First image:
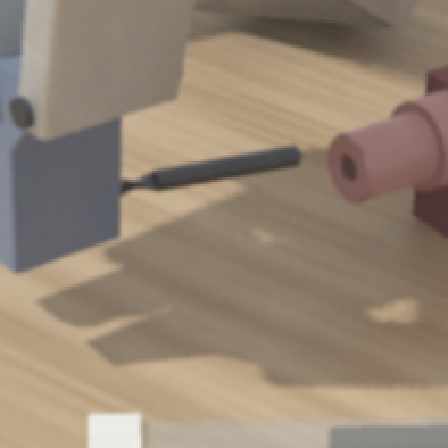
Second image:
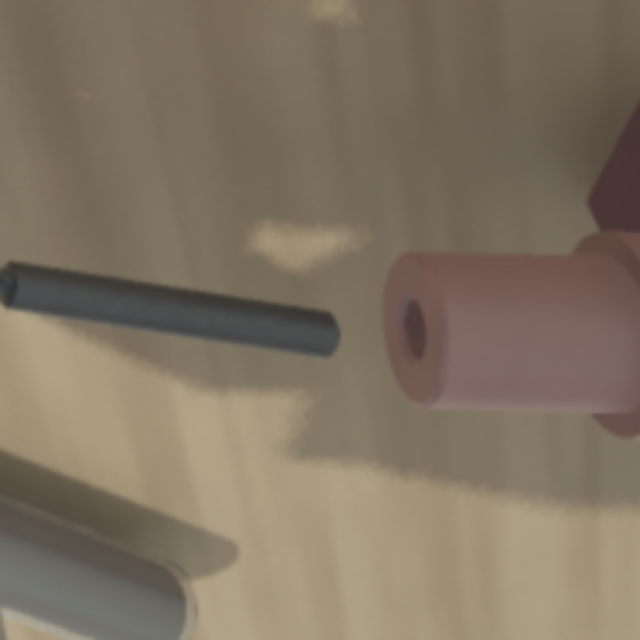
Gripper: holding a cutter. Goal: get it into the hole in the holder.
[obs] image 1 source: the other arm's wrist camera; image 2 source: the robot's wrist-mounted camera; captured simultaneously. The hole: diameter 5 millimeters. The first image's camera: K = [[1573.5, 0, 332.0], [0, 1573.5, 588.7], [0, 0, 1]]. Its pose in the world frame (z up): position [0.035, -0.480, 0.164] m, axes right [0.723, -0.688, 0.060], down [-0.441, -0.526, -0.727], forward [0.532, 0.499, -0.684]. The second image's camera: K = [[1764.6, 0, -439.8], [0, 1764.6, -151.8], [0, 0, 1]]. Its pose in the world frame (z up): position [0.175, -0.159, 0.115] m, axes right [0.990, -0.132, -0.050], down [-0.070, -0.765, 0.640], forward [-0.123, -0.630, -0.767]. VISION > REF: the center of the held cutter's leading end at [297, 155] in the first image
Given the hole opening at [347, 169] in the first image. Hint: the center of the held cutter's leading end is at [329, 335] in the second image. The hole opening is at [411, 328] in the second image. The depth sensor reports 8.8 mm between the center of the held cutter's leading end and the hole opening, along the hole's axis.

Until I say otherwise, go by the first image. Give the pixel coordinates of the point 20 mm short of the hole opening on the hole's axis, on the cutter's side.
[259, 198]
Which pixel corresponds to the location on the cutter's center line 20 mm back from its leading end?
[195, 173]
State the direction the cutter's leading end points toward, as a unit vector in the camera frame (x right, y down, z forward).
[0.90, -0.26, 0.35]
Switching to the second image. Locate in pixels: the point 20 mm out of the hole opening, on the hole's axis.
[174, 323]
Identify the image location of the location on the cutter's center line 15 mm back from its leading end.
[157, 308]
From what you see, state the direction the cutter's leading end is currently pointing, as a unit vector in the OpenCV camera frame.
[0.98, 0.17, 0.07]
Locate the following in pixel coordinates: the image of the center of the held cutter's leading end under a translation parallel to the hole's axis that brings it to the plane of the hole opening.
[437, 338]
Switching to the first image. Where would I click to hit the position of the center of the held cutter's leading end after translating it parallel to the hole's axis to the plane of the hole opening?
[335, 143]
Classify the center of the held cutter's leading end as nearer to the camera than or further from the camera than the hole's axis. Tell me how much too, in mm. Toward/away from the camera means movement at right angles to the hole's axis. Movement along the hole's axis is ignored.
Further, 1.1 mm
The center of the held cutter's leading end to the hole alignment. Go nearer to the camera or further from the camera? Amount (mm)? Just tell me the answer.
Nearer, 1.1 mm
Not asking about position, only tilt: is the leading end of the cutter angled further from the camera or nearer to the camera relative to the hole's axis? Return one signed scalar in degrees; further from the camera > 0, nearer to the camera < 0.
-10
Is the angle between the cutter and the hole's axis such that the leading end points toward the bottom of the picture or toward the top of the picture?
Down
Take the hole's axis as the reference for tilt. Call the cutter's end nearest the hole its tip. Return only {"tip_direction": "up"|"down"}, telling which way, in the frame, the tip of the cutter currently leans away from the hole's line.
{"tip_direction": "down"}
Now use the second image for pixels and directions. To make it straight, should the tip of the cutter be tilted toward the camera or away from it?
The tip should be tilted 10° toward the camera.
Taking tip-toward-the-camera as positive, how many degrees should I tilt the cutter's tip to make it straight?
10 degrees
